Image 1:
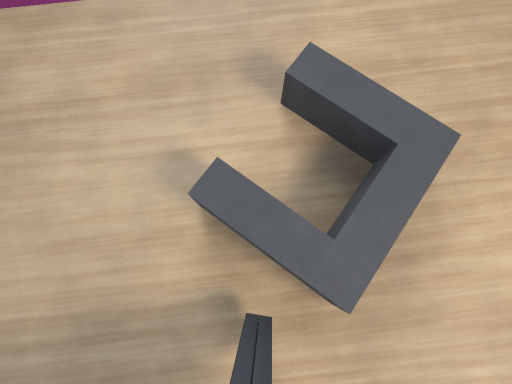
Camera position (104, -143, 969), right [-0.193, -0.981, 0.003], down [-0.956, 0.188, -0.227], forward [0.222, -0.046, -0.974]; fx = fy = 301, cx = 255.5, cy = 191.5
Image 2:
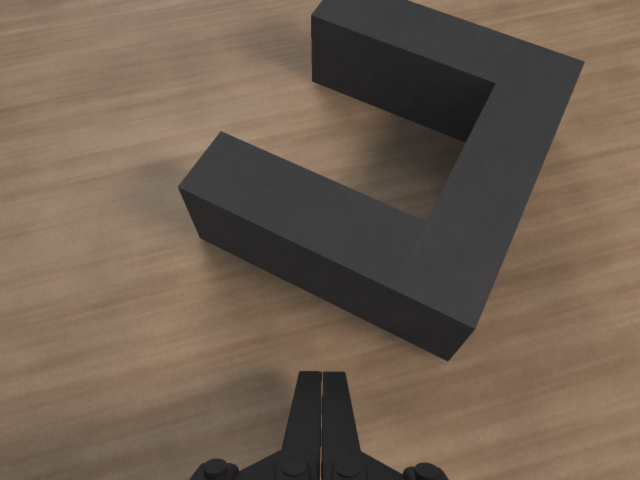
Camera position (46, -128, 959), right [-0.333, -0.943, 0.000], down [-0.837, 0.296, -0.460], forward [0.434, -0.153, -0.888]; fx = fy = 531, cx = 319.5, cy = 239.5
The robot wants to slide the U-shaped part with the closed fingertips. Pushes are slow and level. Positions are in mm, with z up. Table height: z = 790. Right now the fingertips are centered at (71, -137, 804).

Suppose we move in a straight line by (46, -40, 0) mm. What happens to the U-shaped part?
It slides along with almost no turn.

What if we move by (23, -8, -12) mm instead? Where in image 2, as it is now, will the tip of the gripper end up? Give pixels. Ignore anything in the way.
(320, 337)

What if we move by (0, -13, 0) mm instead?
(363, 391)

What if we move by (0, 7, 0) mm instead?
(299, 416)

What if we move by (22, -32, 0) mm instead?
(395, 302)

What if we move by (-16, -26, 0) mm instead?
(430, 430)
